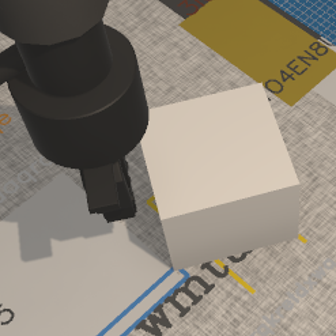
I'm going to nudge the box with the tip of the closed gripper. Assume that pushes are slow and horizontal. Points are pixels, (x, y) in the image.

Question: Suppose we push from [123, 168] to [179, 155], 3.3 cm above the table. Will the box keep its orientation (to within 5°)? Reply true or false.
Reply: false
